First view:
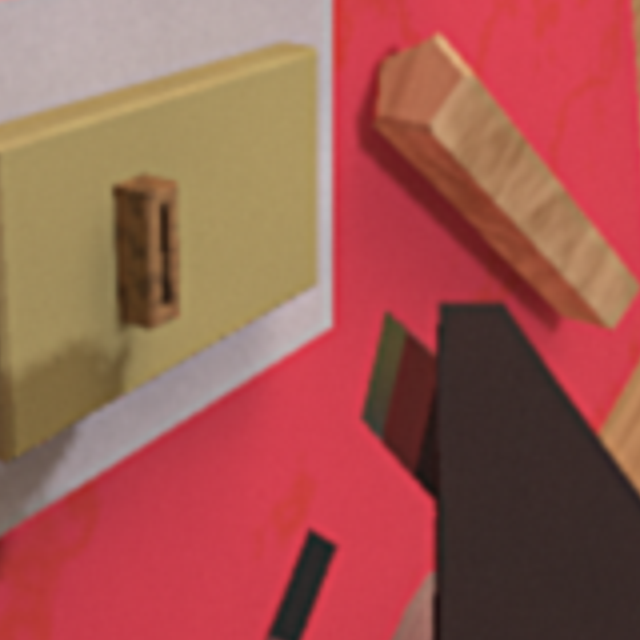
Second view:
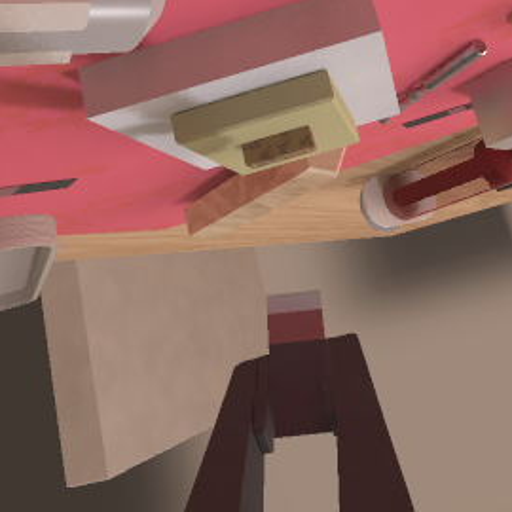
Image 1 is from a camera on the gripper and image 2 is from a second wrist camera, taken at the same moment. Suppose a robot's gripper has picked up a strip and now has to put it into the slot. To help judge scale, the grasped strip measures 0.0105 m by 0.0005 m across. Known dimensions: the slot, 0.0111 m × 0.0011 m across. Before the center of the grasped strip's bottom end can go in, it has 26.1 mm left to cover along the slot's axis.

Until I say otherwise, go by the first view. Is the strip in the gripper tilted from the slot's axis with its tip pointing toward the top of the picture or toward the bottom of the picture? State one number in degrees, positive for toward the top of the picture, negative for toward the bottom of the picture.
17
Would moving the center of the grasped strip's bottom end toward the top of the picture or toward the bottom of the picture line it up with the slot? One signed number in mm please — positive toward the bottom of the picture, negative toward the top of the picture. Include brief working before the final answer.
Tip at [375, 365], slot at [166, 256]
Gap along the axis ≈ 26.1 mm
Pushed straight in, it lands at [158, 298]
Its miss has a component of 42.5 px toward the bottom of the picture
Scale that way ≈ 10.09 px/mm
Offset = 42.5 / 10.09 = 4.2 mm
Final answer: -4.2
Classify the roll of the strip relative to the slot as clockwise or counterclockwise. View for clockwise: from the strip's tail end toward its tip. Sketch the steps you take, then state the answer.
Across its tip, its midline runs from [362, 418] to [387, 310]
Matched to the slot, that would run from [372, 417] to [377, 311]
So it's rolled about 11° clockwise
Final answer: Clockwise
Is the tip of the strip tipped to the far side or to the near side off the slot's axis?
Far side
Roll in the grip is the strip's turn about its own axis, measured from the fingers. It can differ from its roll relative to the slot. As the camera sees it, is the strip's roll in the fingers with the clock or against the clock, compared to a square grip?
with the clock
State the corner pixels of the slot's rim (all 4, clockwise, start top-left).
[161, 206], [168, 203], [171, 306], [164, 309]
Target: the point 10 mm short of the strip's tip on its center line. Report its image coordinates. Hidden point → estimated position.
[429, 421]
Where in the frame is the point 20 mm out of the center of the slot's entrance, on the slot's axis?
[328, 302]
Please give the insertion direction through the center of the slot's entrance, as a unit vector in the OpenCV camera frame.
[-0.83, -0.11, 0.55]
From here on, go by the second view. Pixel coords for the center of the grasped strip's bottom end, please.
[293, 293]
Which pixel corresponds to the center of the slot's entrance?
[282, 159]
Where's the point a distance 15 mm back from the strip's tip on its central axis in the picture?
[298, 368]
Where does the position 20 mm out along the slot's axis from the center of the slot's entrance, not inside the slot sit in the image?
[306, 256]
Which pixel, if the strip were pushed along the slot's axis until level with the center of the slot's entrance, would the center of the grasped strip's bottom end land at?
[262, 163]
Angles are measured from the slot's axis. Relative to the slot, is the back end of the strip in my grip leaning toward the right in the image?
No
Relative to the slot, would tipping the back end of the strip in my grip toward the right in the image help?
Yes
